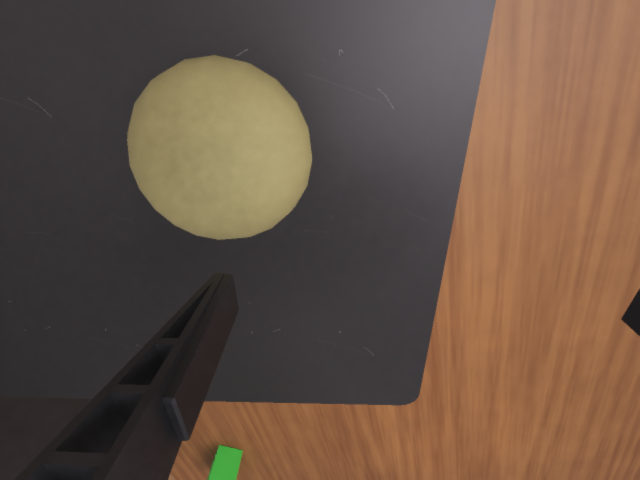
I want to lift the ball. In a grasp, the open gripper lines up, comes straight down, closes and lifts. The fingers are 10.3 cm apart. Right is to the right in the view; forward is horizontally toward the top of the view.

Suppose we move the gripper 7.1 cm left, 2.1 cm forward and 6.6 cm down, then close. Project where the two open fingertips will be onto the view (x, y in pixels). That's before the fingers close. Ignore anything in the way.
(106, 150) and (349, 152)

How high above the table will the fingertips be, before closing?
3.7 cm

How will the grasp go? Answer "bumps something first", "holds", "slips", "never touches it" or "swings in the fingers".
holds
